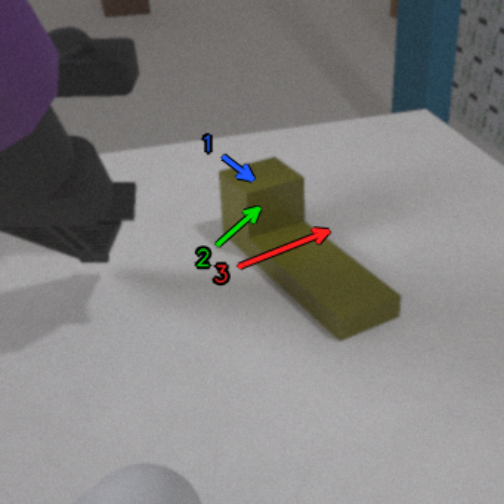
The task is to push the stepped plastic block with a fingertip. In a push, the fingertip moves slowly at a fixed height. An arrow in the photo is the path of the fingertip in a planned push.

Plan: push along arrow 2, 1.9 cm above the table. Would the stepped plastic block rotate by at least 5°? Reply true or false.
true
